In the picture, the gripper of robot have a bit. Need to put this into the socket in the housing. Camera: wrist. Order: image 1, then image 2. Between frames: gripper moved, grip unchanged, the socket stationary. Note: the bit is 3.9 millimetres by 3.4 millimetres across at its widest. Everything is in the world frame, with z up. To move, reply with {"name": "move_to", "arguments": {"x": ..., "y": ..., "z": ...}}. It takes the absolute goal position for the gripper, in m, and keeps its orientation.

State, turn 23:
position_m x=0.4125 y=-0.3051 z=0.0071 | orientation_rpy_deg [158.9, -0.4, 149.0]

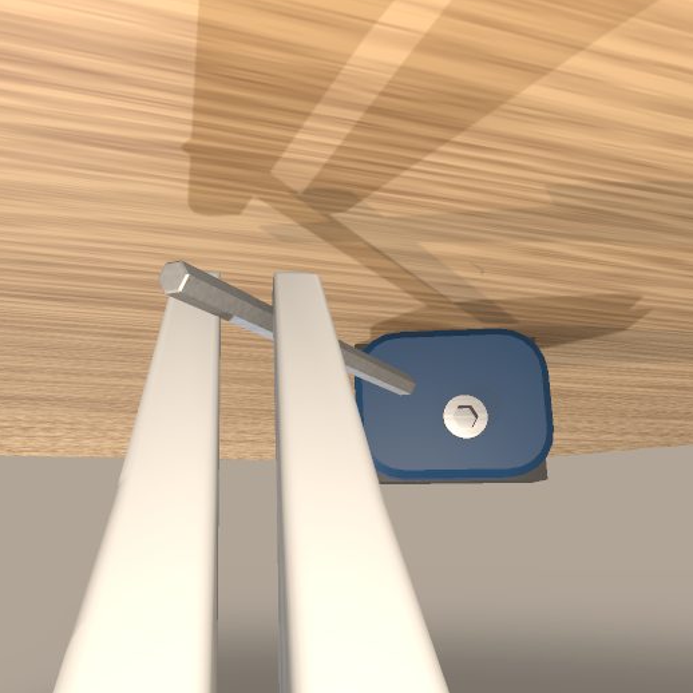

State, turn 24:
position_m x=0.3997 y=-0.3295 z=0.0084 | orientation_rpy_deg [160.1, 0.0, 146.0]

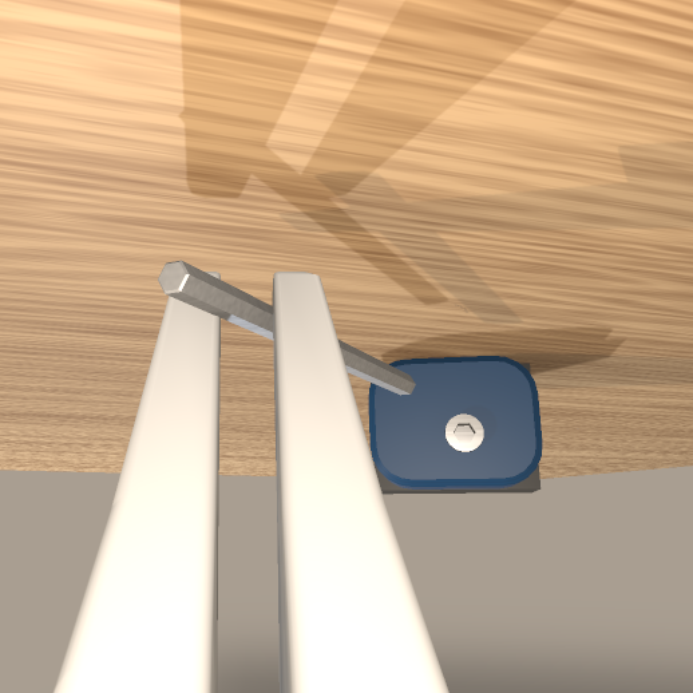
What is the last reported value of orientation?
[160.1, 0.0, 146.0]

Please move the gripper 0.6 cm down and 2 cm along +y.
{"name": "move_to", "arguments": {"x": 0.3997, "y": -0.3095, "z": 0.0024}}

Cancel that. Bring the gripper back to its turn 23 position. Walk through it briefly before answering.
Now at x=0.3997 y=-0.3295 z=0.0084
Move by x=0.0128 y=0.0244 z=-0.0013
x: 0.3997 + 0.0128 = 0.4125
y: -0.3295 + 0.0244 = -0.3051
z: 0.0084 - 0.0013 = 0.0071
Final answer: {"name": "move_to", "arguments": {"x": 0.4125, "y": -0.3051, "z": 0.0071}}
